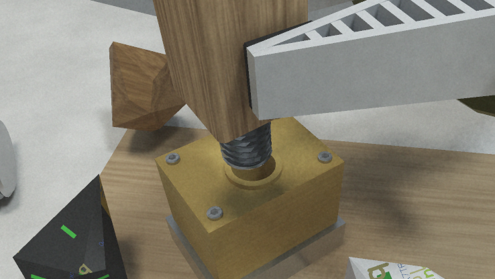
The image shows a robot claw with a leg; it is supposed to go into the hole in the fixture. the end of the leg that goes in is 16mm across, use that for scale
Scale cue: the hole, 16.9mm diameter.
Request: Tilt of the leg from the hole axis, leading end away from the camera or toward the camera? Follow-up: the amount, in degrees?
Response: Away, 5.7 degrees

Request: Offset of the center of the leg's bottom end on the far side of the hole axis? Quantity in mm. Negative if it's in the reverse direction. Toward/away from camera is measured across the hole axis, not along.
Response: -18.0

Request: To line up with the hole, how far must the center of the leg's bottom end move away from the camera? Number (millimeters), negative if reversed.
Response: 18.0

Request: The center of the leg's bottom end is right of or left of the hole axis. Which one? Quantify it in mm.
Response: Left, 1.8 mm

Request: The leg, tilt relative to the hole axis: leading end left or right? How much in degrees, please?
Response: Right, 0.8 degrees

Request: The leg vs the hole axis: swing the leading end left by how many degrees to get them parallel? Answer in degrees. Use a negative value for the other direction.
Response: 0.8
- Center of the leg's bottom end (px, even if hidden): (246, 151)
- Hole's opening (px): (253, 164)
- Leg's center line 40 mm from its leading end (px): (232, 36)
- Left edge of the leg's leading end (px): (223, 153)
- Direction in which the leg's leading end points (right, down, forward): [0.00, 0.59, 0.80]
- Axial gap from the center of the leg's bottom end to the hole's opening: 23.1 mm
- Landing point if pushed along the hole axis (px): (251, 201)
